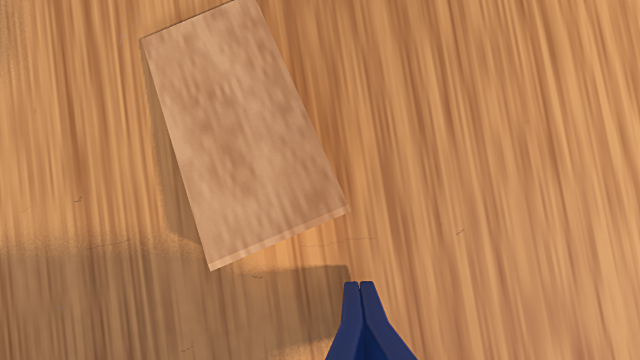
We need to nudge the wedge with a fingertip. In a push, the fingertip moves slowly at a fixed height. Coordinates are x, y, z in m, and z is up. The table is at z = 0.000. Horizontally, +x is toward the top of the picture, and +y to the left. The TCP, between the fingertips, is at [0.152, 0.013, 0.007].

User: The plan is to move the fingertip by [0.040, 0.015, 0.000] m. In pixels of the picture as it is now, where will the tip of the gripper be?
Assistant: [313, 187]

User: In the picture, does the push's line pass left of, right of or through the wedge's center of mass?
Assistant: Right of it

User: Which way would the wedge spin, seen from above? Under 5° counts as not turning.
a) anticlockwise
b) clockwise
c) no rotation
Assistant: a
